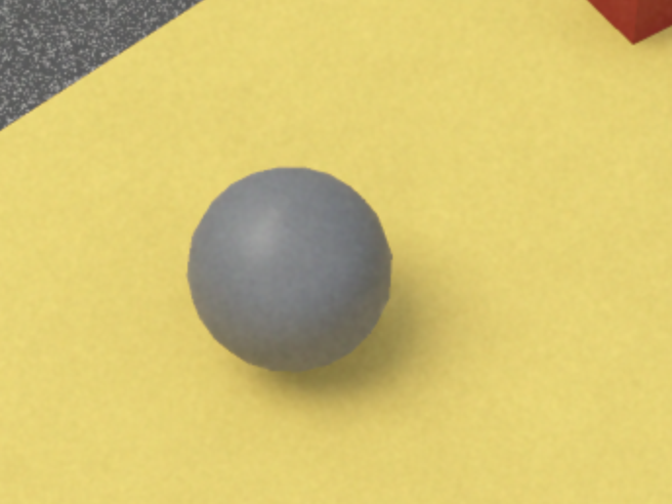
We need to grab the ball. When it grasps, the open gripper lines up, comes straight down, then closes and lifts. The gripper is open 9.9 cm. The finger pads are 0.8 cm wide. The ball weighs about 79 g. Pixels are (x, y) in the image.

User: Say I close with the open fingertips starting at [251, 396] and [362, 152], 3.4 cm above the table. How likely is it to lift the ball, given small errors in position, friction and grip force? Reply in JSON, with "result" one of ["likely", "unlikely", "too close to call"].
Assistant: {"result": "likely"}
